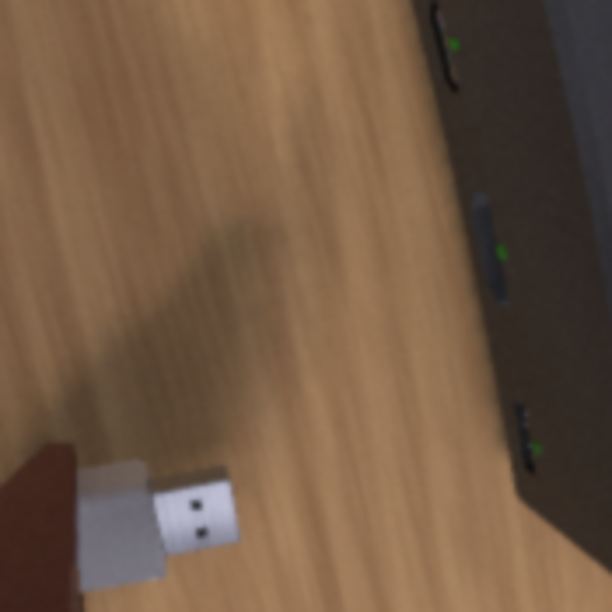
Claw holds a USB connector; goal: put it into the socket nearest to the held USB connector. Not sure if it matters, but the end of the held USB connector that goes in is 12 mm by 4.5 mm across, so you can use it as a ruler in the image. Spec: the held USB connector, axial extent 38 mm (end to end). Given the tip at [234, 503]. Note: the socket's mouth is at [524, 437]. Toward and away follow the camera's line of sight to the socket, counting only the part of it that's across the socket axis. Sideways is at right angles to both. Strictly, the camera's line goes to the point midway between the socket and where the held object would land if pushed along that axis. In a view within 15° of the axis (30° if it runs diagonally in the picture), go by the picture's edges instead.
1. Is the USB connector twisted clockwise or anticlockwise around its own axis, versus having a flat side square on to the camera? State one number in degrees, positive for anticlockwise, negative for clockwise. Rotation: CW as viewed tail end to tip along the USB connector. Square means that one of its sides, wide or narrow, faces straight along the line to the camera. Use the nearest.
-35
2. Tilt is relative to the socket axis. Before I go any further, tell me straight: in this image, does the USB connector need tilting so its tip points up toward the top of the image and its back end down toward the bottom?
Yes
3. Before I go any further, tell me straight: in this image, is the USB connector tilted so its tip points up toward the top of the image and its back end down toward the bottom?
No
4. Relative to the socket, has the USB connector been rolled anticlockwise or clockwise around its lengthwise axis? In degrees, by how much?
Clockwise, 14°
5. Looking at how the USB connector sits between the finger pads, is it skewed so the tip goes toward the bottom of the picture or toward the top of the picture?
Up
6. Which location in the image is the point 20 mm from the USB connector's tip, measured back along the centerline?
[105, 527]
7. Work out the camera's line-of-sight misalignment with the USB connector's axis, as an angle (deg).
89°
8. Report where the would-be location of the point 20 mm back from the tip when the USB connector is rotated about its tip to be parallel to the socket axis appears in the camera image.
[107, 536]
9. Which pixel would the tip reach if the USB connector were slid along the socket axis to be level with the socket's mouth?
[521, 415]
